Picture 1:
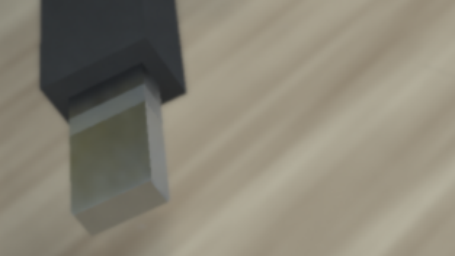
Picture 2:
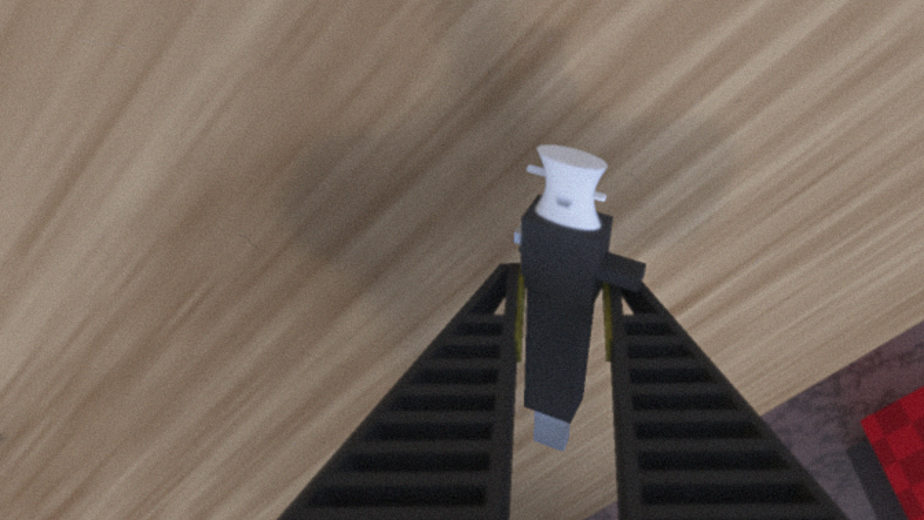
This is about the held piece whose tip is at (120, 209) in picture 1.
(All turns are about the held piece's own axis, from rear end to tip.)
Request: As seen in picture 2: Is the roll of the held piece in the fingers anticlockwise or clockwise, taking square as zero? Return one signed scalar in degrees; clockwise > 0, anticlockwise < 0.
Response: +22
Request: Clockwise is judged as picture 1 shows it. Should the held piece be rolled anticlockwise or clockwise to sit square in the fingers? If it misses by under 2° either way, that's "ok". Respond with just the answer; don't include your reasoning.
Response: clockwise
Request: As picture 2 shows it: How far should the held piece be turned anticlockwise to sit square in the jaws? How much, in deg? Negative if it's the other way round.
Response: +22
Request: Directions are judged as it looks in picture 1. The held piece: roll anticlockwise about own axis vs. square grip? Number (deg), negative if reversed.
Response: +22
